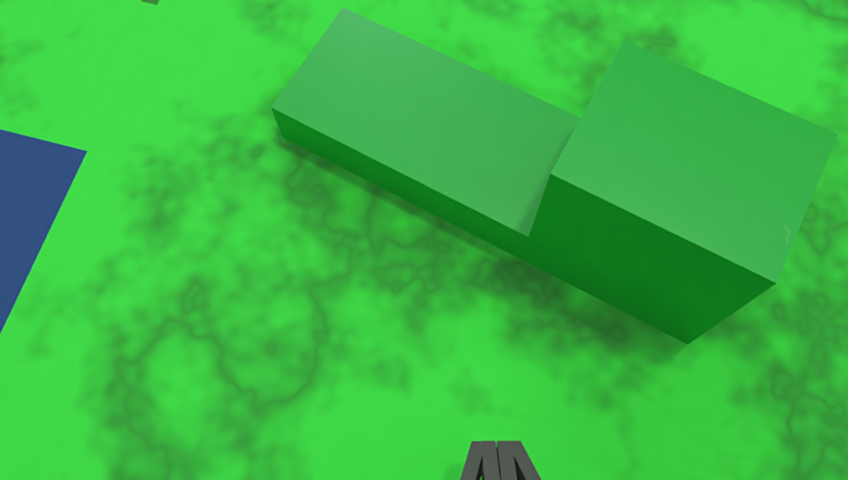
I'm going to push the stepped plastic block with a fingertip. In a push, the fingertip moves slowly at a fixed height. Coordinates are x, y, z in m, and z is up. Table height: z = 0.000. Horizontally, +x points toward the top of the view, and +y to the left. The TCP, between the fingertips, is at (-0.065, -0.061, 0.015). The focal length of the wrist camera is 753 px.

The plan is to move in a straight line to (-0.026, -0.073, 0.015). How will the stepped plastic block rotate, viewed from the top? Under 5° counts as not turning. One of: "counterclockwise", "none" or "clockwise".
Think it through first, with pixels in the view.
The push goes from (495, 450) to (560, 213).
In the view, it goes mostly up.
The center of mass is at (574, 177).
The push's line passes through the center of mass.
Pushing up, through the center of mass, slides it with almost no turn.
Answer: none

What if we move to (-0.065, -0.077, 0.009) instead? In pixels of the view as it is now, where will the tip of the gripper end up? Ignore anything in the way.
(599, 453)

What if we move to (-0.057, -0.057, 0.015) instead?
(472, 400)
